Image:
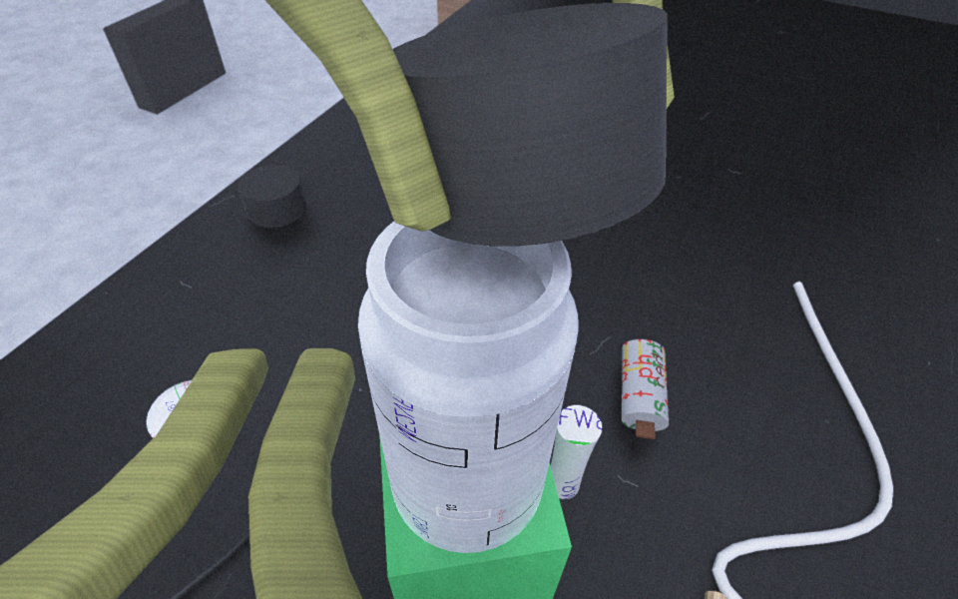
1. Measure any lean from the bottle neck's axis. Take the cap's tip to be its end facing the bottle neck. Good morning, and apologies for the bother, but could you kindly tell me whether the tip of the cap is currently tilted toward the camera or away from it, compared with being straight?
Toward
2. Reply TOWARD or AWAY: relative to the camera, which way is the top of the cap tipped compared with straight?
AWAY
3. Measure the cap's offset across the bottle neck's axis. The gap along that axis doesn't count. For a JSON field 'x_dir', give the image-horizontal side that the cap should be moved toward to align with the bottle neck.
left
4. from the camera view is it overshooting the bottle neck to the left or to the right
to the right
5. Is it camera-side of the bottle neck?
No.
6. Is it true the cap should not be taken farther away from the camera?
Yes
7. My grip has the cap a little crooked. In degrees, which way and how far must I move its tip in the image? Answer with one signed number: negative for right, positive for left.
11.2°
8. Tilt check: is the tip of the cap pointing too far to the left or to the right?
right
